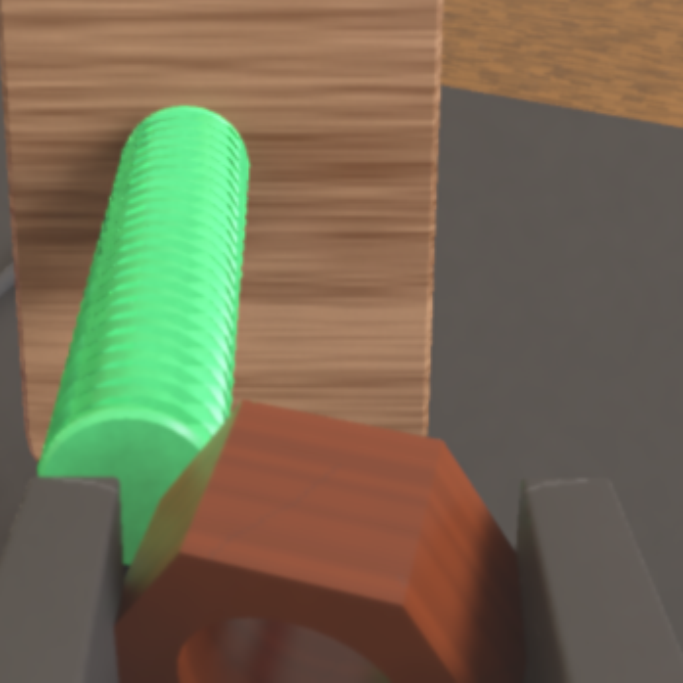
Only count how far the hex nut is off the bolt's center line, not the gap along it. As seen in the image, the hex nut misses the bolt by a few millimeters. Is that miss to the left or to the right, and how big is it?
To the right, 17.2 mm
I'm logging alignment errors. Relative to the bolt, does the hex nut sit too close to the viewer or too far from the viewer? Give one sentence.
It sits too close to the viewer.
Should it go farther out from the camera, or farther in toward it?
Farther out from the camera, 4.0 mm.
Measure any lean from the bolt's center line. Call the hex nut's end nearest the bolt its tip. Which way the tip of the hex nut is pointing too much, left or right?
It points too much to the right.
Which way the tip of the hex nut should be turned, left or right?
It should be turned to the left.
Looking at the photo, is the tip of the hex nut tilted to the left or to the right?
To the right.
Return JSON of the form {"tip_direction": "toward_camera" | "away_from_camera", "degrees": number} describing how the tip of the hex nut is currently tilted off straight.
{"tip_direction": "toward_camera", "degrees": 12}
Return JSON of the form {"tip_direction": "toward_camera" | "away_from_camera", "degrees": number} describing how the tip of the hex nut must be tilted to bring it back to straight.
{"tip_direction": "away_from_camera", "degrees": 12}
